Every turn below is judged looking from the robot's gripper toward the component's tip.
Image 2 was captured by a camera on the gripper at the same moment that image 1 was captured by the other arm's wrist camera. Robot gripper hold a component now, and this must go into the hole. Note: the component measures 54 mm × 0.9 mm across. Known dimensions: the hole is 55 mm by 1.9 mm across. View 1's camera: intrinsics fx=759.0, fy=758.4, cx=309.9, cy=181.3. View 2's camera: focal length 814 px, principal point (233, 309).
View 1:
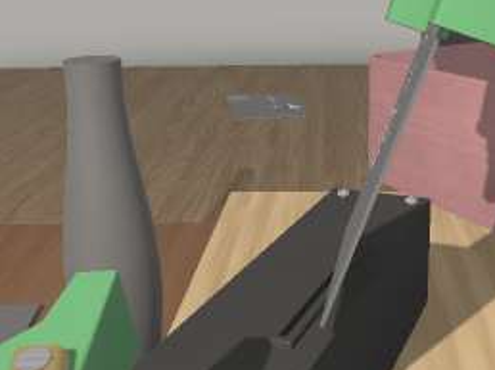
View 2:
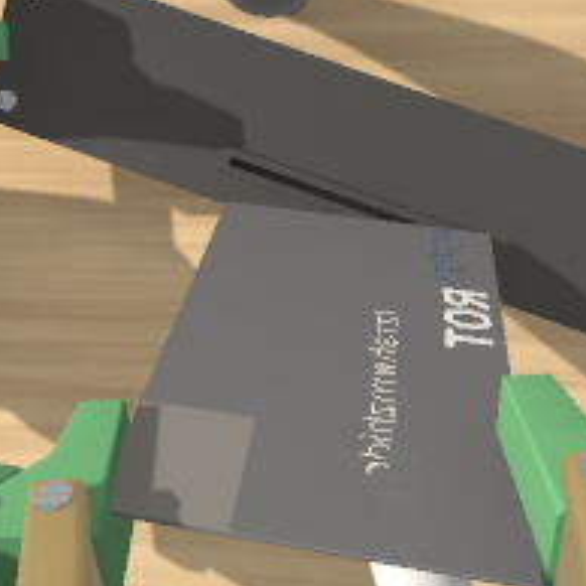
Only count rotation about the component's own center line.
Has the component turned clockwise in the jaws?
Yes
